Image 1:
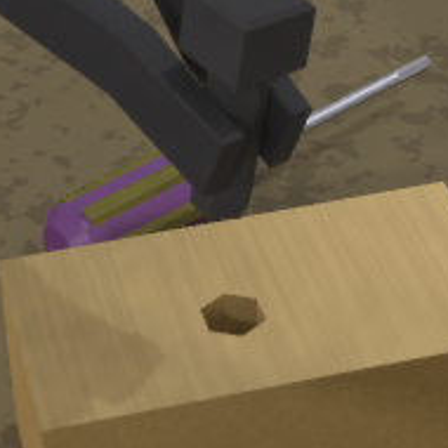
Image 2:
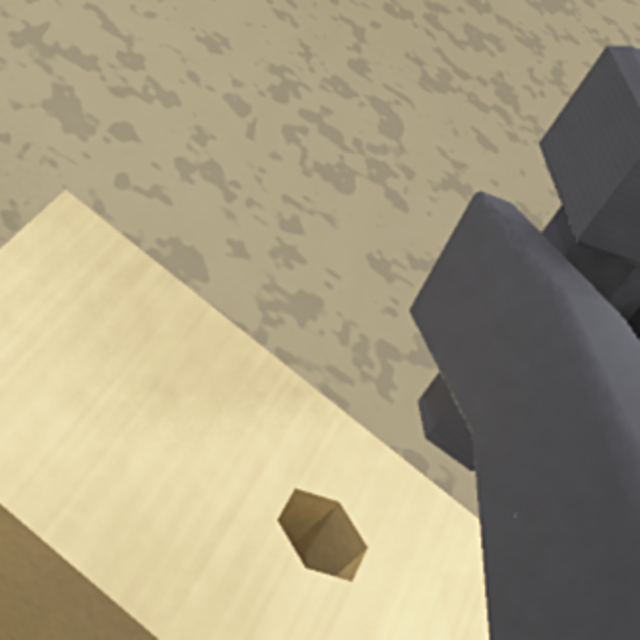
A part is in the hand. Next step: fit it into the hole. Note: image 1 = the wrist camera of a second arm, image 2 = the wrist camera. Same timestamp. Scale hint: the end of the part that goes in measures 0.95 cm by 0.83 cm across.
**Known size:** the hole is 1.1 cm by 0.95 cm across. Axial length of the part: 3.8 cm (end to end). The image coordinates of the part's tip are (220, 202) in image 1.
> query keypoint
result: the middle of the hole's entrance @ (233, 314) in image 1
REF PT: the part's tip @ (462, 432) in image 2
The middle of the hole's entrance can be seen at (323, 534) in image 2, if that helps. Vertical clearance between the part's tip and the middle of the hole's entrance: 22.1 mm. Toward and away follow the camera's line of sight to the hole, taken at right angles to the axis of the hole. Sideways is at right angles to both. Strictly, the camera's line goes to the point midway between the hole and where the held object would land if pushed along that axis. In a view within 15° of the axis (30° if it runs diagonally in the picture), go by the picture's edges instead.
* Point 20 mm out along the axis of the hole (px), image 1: (230, 216)
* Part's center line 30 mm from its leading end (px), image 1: (244, 39)
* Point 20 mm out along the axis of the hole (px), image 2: (439, 428)
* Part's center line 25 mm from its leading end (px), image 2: (617, 233)
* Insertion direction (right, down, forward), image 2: [-0.40, 0.67, 0.63]
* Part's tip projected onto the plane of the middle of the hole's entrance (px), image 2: (330, 550)
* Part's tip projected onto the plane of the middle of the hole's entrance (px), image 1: (223, 311)
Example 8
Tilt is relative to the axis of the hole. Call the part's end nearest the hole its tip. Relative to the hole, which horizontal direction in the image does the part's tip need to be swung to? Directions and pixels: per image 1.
Right
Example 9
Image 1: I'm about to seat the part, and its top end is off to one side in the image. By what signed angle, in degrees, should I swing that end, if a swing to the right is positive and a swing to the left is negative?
-8°
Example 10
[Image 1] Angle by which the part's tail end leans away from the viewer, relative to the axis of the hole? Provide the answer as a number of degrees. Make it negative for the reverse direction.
-1
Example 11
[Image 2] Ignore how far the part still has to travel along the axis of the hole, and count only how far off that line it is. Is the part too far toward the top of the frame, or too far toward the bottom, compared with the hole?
Too far toward the bottom
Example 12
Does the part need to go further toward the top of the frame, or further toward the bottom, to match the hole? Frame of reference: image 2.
Further toward the top
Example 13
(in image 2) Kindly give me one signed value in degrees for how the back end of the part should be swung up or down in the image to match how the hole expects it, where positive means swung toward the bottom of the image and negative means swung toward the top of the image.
+8°
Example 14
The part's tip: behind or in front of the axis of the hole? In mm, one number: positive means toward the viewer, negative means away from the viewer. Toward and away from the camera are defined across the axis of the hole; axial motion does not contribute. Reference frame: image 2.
0.8
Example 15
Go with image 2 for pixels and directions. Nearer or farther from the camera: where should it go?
farther
